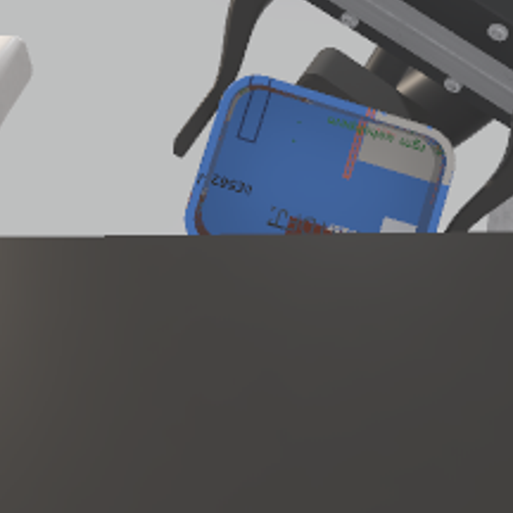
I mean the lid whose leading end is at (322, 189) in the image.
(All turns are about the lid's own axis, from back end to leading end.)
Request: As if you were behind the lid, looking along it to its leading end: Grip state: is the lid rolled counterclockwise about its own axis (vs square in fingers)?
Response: no

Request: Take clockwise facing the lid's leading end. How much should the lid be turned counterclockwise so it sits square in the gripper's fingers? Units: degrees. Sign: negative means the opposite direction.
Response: -15

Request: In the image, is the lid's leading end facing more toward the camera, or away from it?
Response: toward
